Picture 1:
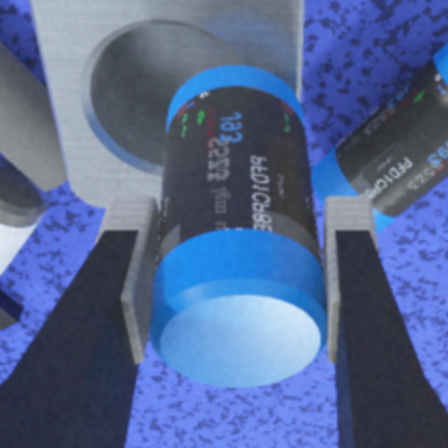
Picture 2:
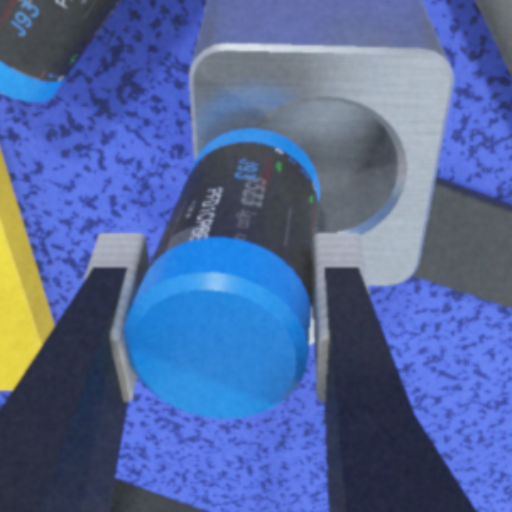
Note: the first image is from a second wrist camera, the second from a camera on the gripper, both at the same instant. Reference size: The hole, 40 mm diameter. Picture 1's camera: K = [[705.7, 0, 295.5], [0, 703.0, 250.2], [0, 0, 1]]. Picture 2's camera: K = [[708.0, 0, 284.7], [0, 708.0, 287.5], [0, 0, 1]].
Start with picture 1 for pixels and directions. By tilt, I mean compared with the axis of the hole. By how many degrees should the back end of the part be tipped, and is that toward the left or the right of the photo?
6°, toward the left.
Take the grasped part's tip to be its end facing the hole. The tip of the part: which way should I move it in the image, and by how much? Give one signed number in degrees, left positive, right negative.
-6°
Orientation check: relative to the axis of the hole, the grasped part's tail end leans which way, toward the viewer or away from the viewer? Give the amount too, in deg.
6° away
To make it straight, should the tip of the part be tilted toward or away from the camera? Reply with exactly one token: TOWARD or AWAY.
AWAY
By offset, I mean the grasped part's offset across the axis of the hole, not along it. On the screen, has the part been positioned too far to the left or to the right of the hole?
It has been positioned too far to the right.
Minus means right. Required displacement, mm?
16.2 mm
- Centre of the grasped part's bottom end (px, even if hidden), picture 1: [236, 118]
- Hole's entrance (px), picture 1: [170, 105]
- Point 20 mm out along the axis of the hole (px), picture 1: [158, 149]
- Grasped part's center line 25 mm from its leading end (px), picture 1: [237, 188]
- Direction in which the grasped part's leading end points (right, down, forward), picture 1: [-0.07, -0.73, 0.68]
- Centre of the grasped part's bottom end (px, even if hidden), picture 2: [254, 187]
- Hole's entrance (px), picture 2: [320, 176]
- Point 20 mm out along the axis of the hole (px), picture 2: [324, 222]
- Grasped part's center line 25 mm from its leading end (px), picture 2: [242, 237]
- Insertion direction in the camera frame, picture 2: [0.00, -0.65, 0.76]
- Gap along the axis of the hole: 5.8 mm
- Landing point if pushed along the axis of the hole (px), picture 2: [255, 175]
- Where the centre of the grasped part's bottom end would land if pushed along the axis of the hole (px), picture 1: [237, 106]
